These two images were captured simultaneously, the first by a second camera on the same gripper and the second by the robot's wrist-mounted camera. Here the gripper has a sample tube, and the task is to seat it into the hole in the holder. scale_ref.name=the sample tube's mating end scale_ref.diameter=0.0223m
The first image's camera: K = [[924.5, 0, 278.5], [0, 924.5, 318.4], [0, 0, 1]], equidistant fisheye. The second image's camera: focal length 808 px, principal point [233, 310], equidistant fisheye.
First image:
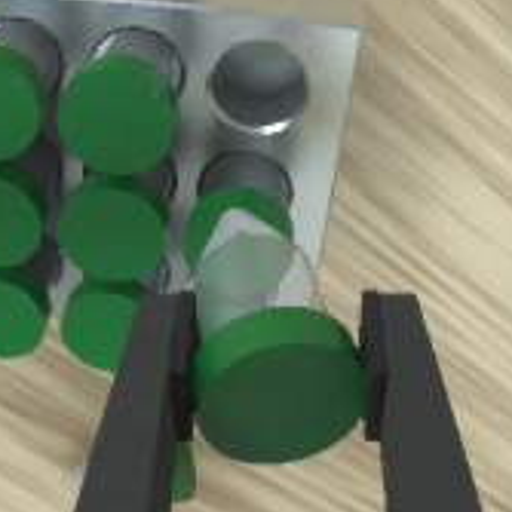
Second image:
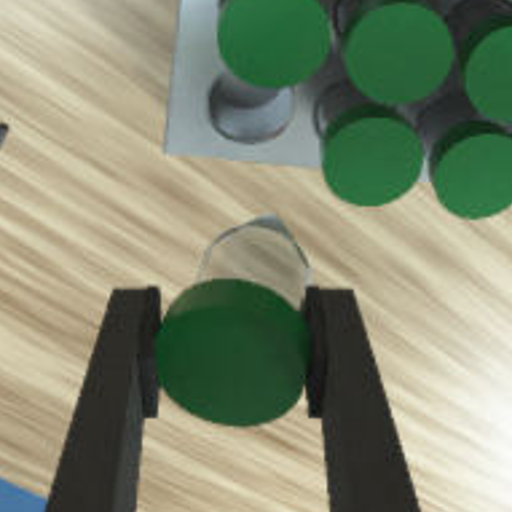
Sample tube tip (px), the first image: [234, 220]
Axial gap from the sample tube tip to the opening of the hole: 61.2 mm
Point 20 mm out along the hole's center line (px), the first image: [254, 123]

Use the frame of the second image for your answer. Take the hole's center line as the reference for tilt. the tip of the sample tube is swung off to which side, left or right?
right

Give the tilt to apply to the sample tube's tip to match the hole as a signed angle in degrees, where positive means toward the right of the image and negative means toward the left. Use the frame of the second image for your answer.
-12°
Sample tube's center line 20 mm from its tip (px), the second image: [255, 275]
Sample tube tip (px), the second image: [270, 224]
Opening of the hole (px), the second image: [250, 104]

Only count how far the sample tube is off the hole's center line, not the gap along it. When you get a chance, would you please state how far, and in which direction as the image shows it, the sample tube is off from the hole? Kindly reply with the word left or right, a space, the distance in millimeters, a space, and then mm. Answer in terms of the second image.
right 1.5 mm

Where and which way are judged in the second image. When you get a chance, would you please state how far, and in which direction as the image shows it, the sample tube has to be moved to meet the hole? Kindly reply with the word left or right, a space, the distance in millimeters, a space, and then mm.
left 1.5 mm
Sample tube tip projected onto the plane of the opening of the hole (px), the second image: [256, 104]
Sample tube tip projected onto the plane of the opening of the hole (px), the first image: [252, 87]
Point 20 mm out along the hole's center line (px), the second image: [254, 136]
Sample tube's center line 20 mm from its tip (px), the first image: [252, 286]
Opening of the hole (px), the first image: [258, 87]

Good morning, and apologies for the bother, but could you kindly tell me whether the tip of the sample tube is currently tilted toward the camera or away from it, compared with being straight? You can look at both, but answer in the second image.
Away

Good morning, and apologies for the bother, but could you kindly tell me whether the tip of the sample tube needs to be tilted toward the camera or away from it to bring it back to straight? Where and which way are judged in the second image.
Toward
